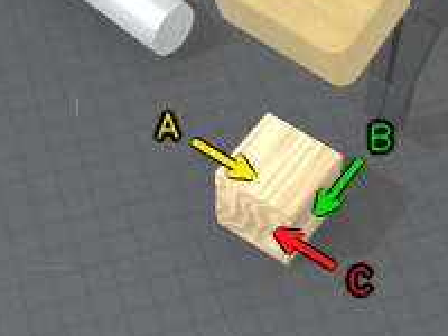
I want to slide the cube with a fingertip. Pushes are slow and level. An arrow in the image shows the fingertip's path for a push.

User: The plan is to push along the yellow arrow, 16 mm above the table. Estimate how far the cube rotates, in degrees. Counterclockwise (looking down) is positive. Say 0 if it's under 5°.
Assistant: 0
